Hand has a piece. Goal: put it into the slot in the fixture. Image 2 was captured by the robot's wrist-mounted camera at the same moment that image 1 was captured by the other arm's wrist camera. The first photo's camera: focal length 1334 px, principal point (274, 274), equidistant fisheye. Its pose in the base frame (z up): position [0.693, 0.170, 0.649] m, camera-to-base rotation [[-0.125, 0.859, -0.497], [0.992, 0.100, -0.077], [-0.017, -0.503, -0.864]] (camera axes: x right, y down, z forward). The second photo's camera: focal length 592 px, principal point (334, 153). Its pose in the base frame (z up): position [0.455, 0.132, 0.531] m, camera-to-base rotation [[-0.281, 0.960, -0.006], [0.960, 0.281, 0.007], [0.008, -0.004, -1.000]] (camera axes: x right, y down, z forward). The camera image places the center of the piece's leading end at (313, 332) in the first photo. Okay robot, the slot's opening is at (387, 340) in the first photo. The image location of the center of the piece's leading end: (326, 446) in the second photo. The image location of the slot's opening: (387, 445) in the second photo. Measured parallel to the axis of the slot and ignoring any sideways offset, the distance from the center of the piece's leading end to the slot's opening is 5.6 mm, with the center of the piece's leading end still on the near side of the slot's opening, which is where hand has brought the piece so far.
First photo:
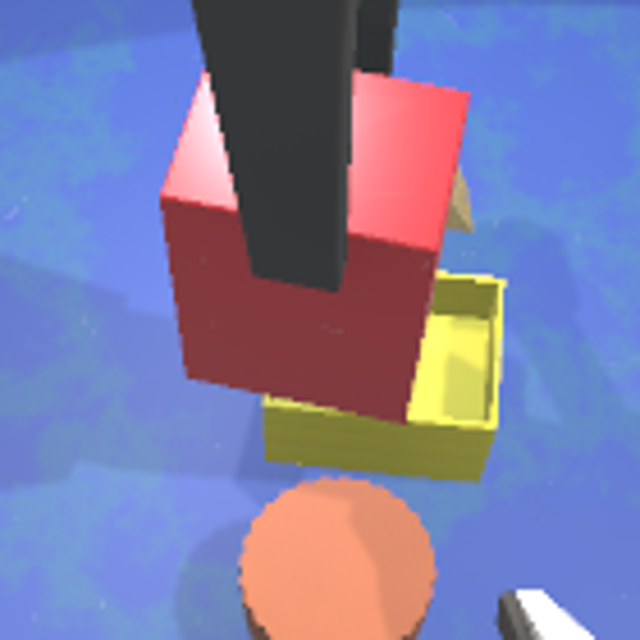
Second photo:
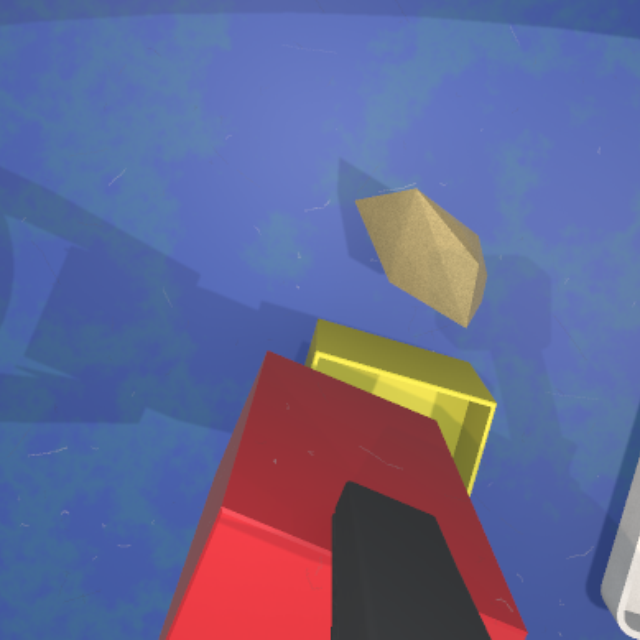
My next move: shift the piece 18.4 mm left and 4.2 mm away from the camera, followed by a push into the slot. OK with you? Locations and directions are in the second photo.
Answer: No. That move goes the wrong way. Twist the piece 6° counterclockwise, as seen from its rear end. Shift the piece 18.4 mm right and 4.2 mm away from the camera. Then guide it straight in.
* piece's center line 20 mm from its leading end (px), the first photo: (314, 292)
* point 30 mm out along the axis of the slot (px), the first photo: (394, 281)
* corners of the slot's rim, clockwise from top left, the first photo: (288, 261), (498, 282), (491, 423), (268, 400)
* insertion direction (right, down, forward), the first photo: [0.02, 0.50, 0.86]
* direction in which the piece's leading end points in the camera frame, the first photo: [0.01, 0.51, 0.86]
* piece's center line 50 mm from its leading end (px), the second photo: (327, 559)
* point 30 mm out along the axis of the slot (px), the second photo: (398, 501)
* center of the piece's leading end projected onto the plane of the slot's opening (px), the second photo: (326, 437)
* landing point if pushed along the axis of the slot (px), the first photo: (312, 342)

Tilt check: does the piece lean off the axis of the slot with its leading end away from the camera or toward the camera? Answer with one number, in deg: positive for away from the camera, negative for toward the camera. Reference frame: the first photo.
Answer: 0
